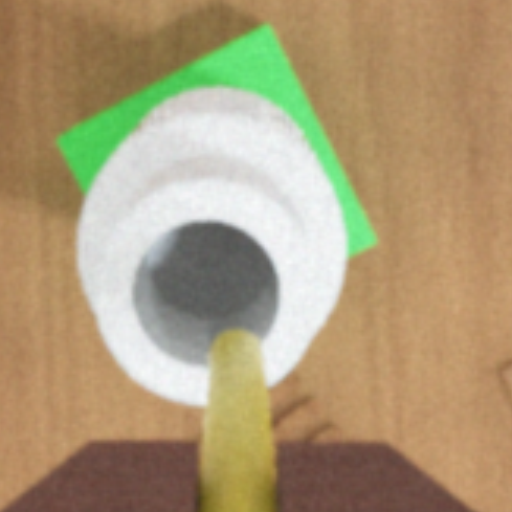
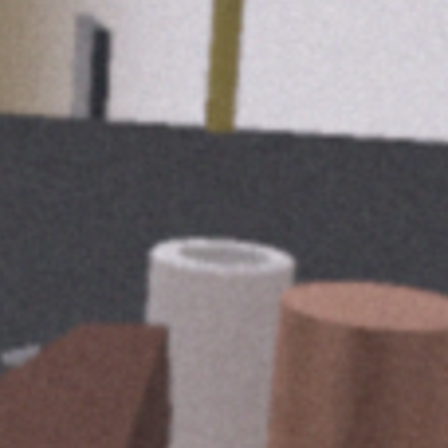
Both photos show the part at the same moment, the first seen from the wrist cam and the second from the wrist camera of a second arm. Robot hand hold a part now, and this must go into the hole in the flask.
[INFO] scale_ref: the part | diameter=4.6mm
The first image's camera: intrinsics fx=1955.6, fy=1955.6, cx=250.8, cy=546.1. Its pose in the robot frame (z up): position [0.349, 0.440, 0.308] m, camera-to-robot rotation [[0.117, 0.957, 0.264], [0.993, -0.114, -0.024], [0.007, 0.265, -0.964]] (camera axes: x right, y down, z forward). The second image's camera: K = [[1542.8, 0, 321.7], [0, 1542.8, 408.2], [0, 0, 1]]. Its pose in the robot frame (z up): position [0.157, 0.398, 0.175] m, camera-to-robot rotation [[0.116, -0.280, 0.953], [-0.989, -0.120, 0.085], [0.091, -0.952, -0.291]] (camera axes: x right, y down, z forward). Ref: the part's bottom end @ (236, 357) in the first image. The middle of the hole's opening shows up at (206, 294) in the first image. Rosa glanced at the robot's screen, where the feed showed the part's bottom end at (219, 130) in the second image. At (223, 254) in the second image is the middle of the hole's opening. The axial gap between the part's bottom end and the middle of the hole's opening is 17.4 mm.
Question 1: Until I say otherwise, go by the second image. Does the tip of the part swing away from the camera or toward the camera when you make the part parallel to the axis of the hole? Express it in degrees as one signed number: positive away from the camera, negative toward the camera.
0

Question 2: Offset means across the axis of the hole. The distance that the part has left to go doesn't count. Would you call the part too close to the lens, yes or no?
No

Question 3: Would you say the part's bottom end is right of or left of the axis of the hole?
left

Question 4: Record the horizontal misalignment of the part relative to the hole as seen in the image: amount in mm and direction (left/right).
2 mm left
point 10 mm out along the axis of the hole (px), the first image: (205, 310)
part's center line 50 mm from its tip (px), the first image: (238, 503)
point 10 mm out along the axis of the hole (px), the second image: (228, 186)
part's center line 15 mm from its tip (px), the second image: (226, 22)
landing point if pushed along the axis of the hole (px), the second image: (211, 249)
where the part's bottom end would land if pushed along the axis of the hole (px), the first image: (236, 324)
